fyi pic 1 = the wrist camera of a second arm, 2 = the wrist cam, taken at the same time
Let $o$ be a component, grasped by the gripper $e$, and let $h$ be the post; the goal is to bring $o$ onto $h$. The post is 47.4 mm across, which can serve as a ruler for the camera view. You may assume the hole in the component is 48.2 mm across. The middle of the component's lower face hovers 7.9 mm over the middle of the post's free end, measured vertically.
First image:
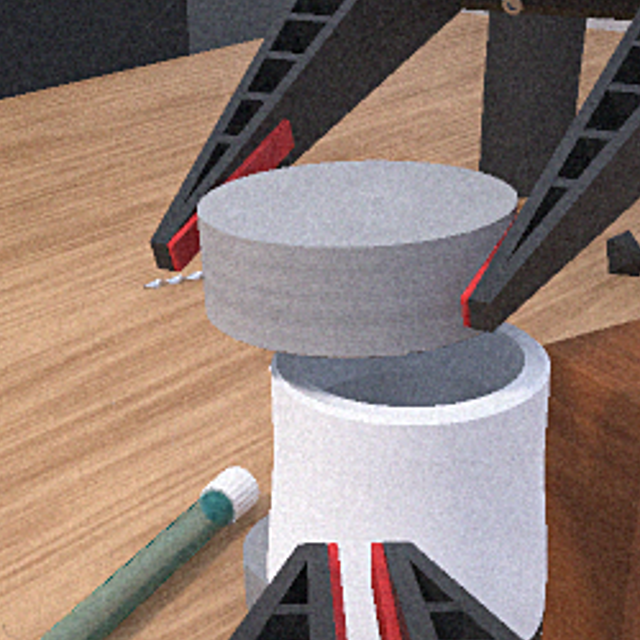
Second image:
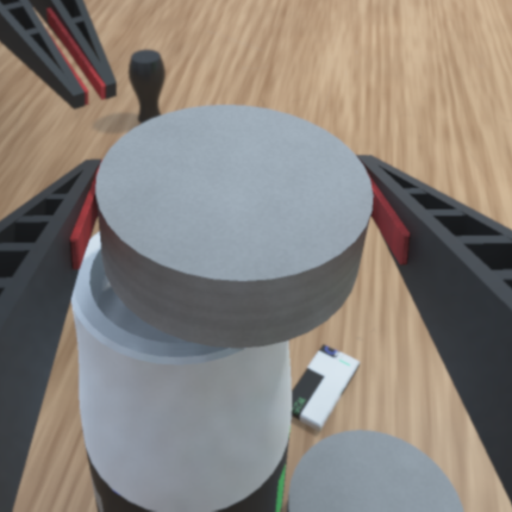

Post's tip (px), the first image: [409, 356]
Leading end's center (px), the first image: [358, 300]
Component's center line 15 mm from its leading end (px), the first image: [356, 213]
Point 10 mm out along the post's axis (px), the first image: [410, 300]
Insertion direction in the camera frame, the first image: [0.03, 0.85, 0.53]
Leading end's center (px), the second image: [229, 244]
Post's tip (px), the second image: [181, 270]
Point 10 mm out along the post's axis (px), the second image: [179, 235]
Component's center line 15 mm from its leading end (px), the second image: [233, 188]
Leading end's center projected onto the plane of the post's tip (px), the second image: [229, 272]
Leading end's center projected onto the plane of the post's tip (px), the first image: [358, 343]
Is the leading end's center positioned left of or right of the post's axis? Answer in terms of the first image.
Left
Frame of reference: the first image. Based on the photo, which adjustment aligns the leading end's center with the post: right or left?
Right
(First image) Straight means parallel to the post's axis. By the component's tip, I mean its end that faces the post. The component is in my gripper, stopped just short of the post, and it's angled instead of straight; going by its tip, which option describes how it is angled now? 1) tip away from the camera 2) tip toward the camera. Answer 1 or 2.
2
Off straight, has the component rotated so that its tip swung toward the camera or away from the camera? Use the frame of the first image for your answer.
Toward the camera
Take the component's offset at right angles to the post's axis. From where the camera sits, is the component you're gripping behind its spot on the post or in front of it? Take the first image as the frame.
Behind
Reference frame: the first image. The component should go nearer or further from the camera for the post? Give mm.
Nearer, 5.4 mm.
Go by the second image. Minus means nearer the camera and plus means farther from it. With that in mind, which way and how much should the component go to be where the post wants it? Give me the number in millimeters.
+0.7 mm
